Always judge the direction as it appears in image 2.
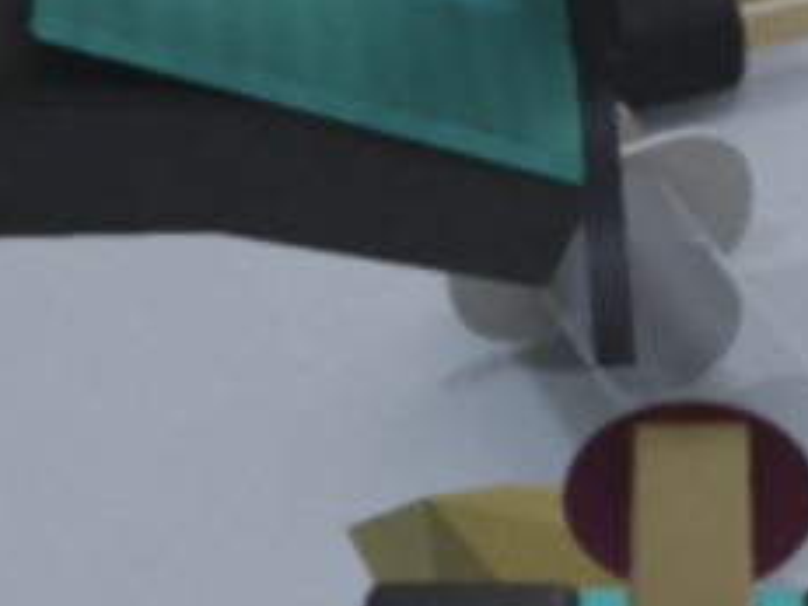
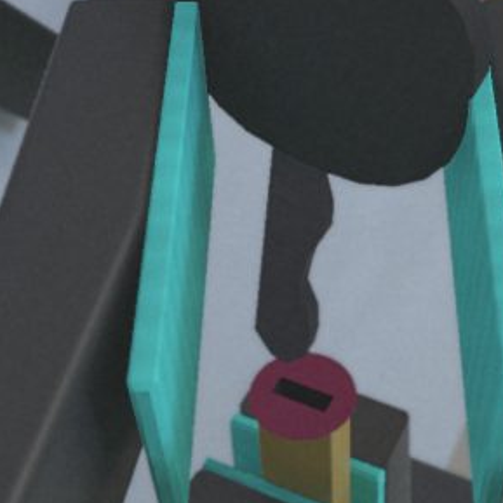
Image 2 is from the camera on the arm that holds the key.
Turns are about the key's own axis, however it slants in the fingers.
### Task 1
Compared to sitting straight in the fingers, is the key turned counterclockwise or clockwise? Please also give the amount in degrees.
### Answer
Clockwise, 28°

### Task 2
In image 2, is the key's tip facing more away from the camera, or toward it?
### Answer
Away

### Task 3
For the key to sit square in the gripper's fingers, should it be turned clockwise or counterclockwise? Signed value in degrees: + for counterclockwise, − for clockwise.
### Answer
28
